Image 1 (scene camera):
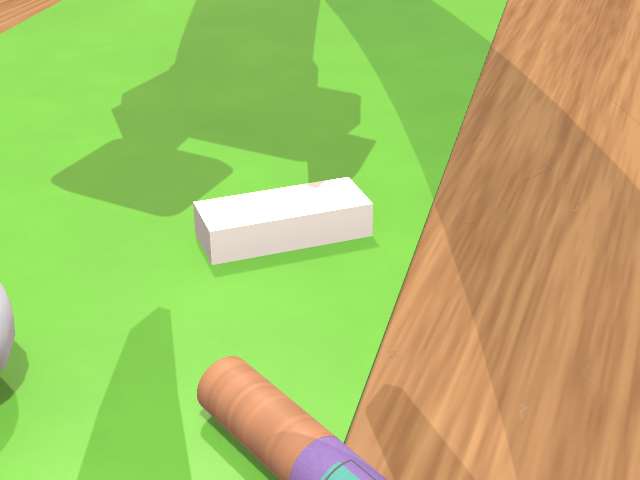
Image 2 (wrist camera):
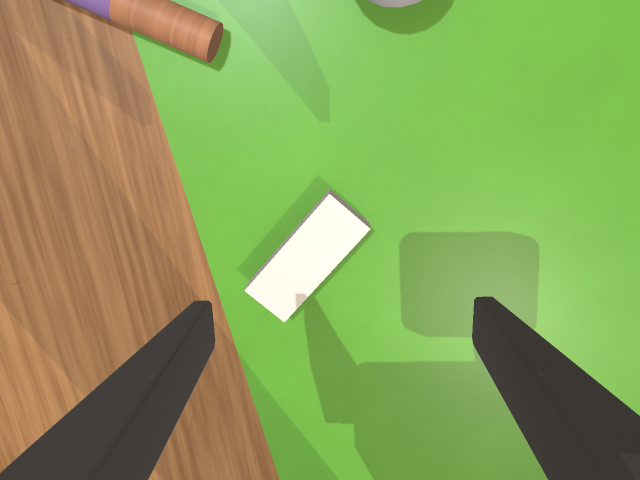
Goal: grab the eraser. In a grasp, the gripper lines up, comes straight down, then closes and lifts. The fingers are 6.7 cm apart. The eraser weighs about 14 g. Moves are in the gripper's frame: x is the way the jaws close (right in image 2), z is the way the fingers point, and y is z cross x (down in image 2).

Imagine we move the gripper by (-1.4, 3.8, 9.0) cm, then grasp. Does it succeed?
No.
